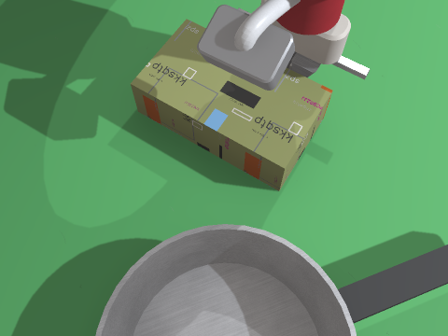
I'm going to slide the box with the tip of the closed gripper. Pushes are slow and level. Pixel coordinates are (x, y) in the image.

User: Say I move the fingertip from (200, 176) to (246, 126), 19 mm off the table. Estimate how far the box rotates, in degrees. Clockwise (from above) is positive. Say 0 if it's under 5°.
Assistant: -9
